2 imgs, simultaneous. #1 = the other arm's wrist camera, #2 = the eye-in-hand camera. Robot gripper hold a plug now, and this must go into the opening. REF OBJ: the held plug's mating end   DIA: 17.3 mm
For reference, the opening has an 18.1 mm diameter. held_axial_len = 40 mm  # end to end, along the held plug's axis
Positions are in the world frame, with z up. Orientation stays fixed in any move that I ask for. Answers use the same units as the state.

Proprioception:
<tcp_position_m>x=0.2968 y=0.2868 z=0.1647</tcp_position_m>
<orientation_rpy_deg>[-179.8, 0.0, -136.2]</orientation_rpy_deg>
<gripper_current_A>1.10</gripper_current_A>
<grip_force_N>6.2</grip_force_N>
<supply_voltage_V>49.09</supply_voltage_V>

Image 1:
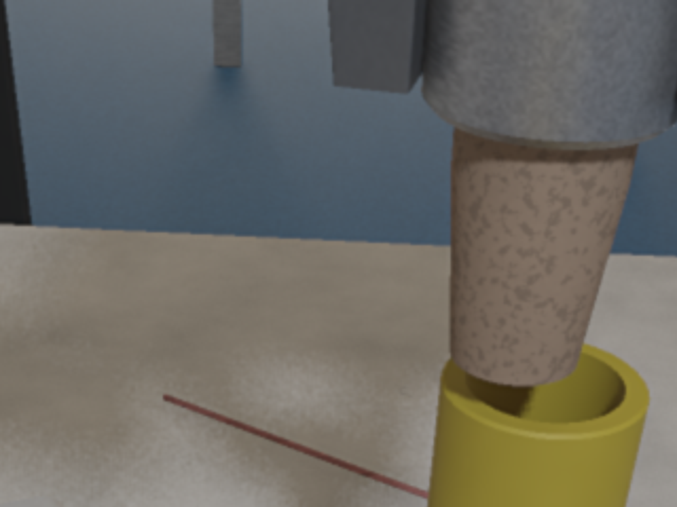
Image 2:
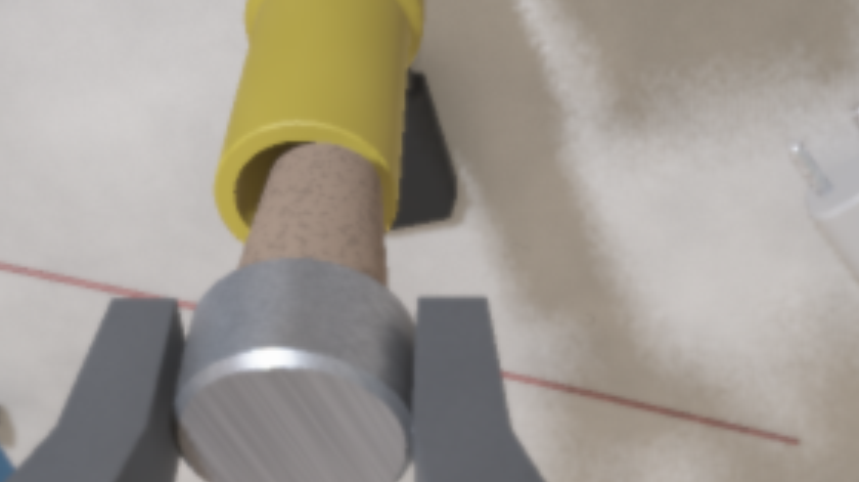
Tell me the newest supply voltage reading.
49.09 V
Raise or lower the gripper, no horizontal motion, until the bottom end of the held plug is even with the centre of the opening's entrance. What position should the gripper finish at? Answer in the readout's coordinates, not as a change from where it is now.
x=0.2968 y=0.2868 z=0.1588
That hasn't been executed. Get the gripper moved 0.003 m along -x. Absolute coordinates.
x=0.2938 y=0.2868 z=0.1647
